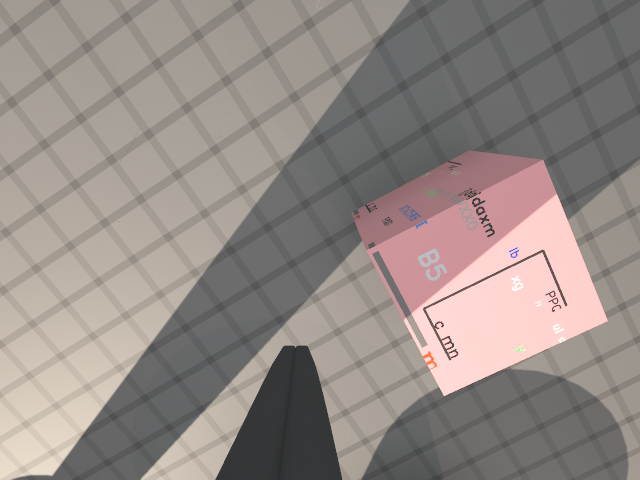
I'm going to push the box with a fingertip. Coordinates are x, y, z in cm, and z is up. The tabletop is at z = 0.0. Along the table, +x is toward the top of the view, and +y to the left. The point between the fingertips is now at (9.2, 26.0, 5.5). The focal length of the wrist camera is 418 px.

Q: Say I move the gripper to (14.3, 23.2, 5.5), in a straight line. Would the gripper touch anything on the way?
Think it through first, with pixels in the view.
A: Path of the gripper's tip: (295, 356) to (363, 245)
Height above the table: 5.5 cm to 5.5 cm
After 4.6 cm, a finger hits the box at (376, 269).
Answer: Yes
